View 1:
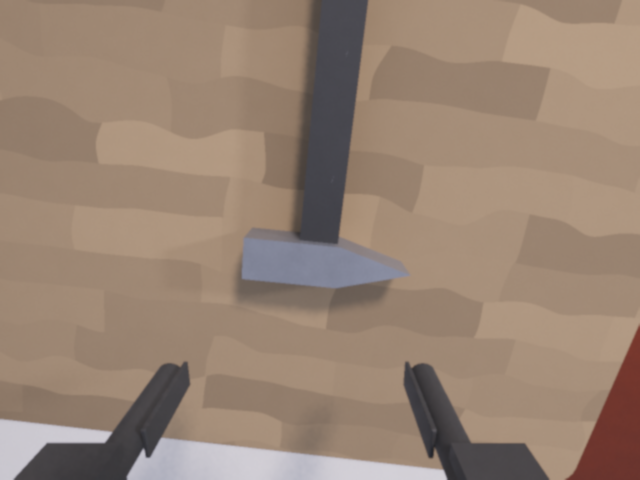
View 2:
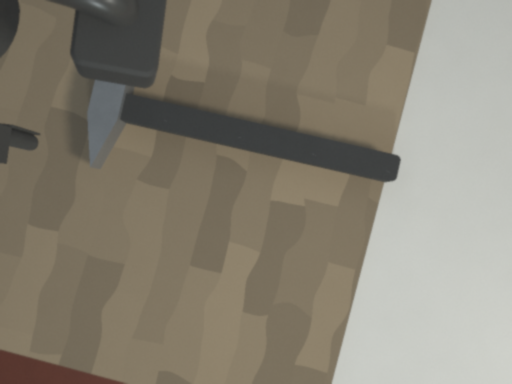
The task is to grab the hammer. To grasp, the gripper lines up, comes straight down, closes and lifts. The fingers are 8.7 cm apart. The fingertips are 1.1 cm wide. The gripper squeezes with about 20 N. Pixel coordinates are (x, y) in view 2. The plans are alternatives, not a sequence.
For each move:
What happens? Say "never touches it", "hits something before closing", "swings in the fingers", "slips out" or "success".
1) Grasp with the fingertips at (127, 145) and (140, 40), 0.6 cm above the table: success
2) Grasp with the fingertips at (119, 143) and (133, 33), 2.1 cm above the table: slips out
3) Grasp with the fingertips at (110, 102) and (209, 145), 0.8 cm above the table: hits something before closing
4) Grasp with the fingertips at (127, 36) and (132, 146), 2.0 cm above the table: slips out
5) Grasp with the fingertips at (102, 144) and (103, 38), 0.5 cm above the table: hits something before closing
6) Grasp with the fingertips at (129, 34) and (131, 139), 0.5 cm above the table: success
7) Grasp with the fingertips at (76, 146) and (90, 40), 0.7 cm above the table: never touches it
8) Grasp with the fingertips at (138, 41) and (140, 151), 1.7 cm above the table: slips out
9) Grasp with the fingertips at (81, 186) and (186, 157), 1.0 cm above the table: never touches it
